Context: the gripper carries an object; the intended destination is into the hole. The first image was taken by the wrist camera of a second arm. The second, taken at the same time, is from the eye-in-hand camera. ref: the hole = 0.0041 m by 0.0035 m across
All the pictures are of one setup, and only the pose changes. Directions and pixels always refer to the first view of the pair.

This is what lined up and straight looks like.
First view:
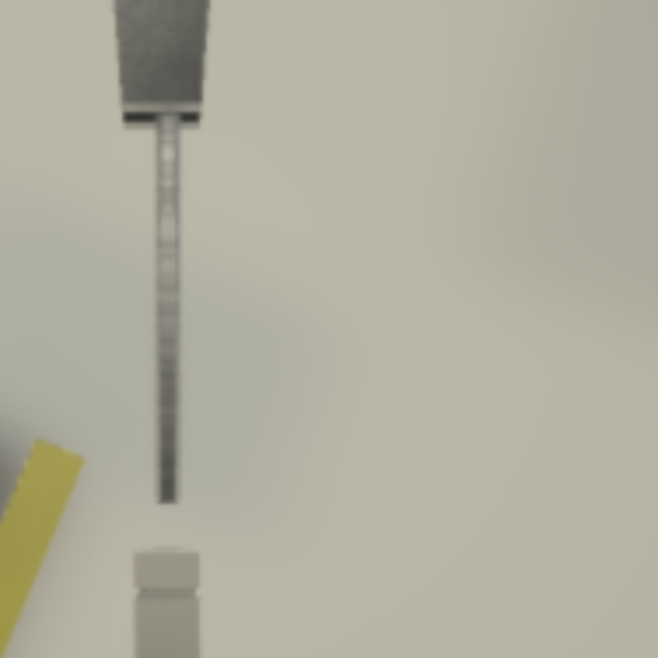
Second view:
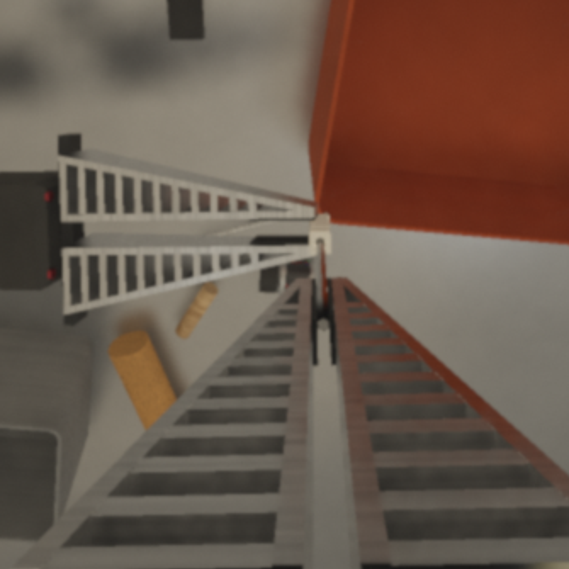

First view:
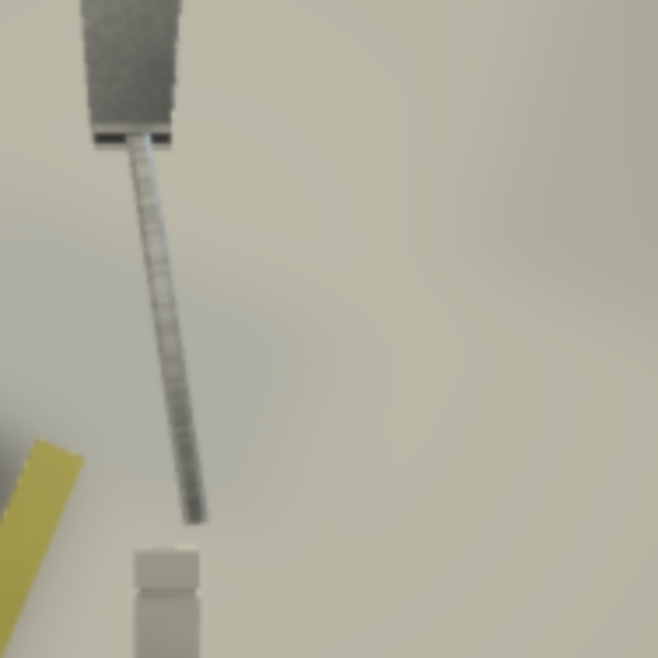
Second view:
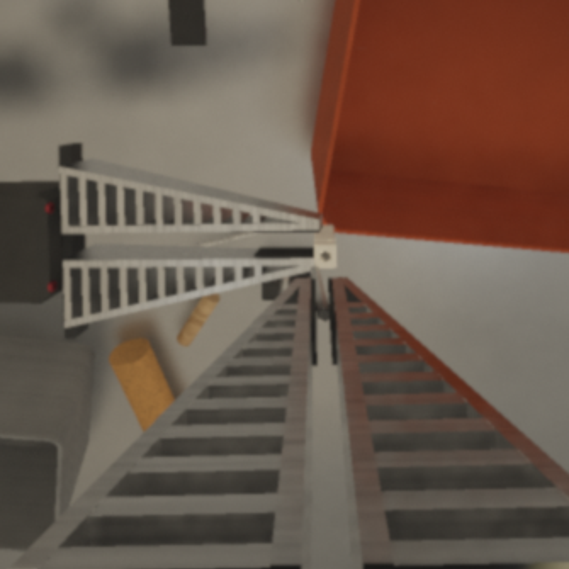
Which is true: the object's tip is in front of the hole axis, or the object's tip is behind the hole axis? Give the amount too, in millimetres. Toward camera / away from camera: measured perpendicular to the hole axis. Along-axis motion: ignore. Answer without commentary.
4.1 mm in front

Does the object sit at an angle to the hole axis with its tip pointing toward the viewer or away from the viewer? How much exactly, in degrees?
2 degrees toward

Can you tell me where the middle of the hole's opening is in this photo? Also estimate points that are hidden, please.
[167, 546]

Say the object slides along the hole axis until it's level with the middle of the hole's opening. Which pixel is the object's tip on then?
[196, 549]

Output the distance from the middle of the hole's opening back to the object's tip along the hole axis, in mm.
3.4
